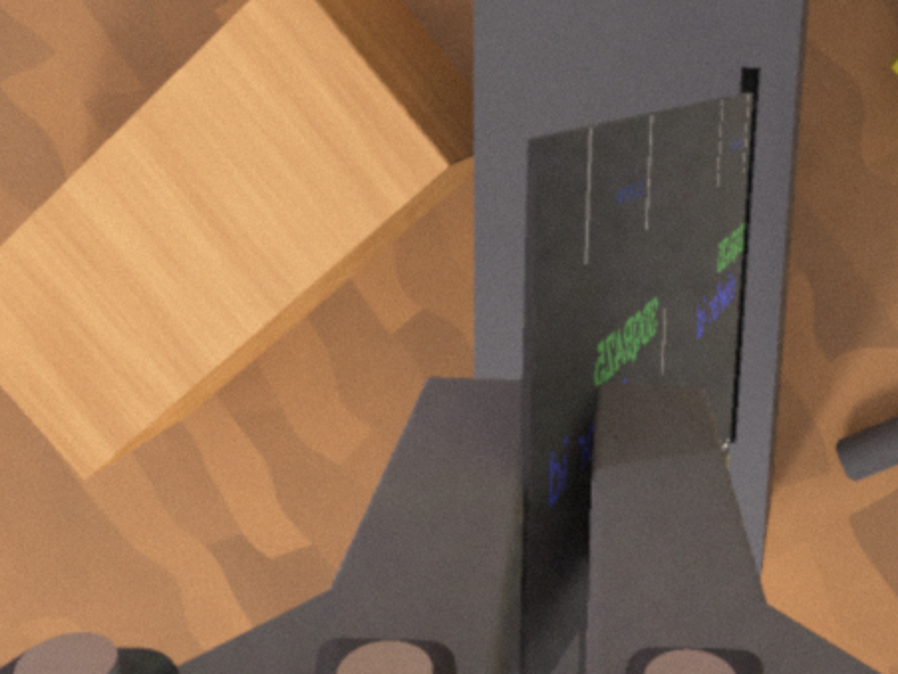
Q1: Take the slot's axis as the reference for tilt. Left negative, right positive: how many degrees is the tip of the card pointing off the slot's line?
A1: 5°
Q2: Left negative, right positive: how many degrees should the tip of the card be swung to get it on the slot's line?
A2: -5°
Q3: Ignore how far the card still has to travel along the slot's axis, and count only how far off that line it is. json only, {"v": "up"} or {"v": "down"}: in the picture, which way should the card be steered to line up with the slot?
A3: {"v": "up"}
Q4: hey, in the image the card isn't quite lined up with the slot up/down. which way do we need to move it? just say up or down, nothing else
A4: up
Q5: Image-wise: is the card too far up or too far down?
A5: Too far down
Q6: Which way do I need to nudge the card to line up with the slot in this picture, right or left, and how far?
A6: Left, 1.1 mm
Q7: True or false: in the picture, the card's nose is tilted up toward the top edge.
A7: False
